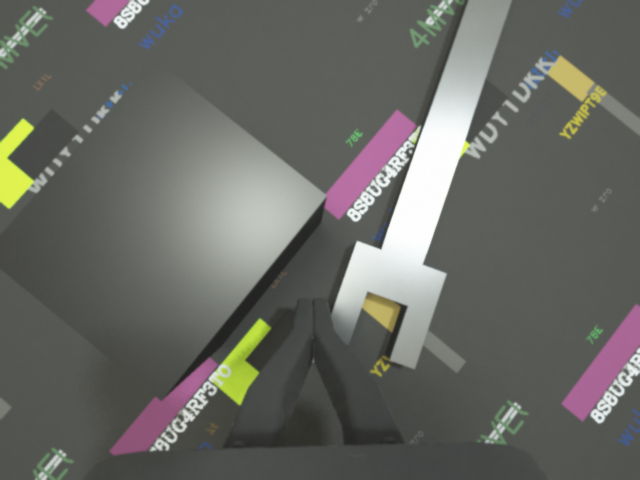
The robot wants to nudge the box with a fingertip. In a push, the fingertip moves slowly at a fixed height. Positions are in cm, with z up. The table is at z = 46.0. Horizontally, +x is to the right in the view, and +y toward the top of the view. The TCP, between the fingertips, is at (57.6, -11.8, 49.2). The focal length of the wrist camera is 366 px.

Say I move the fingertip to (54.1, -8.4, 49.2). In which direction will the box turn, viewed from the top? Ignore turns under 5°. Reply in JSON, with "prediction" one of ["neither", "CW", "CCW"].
{"prediction": "CCW"}
